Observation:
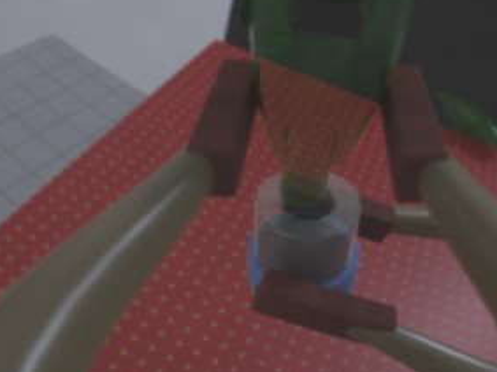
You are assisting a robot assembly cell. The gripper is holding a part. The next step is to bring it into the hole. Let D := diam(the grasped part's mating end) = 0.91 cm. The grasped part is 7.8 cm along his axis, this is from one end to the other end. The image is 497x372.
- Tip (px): [302, 191]
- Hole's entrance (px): [308, 200]
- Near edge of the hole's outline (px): [306, 218]
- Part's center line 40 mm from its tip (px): [329, 14]
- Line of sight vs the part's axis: 43°
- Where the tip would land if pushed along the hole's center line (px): [301, 202]

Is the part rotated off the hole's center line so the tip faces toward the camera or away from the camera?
Away

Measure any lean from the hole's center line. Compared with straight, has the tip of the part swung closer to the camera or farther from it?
farther

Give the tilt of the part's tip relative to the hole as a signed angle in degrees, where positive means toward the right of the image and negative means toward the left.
-3°

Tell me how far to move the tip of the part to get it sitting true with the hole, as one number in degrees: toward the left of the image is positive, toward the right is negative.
-3°

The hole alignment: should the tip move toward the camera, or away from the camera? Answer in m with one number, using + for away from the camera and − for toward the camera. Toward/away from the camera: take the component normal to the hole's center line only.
0.001
